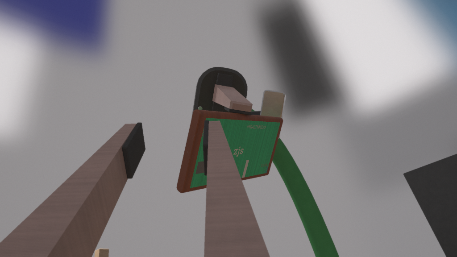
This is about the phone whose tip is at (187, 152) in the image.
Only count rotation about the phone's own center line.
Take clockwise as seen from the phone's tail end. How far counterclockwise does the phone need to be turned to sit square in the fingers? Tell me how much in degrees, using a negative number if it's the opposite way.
-5

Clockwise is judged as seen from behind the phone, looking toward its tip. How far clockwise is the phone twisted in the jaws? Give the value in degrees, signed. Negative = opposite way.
-5

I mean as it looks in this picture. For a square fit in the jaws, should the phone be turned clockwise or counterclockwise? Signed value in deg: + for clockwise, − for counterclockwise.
-5
